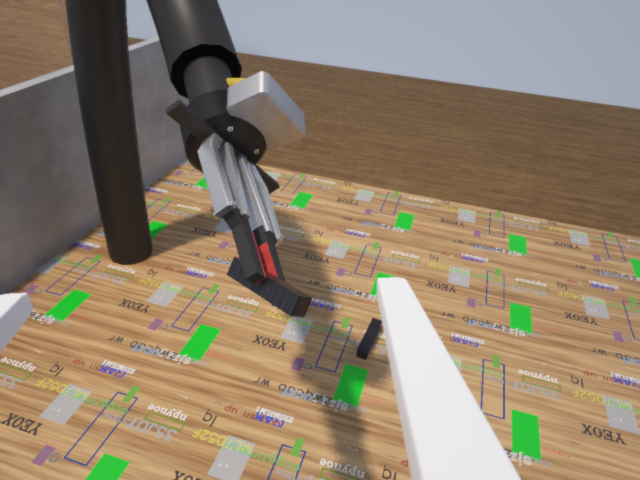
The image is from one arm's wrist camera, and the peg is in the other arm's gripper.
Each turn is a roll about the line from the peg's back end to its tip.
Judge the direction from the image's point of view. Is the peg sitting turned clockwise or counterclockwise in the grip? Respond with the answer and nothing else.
counterclockwise
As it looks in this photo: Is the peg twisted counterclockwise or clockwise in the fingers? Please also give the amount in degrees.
counterclockwise, 12°
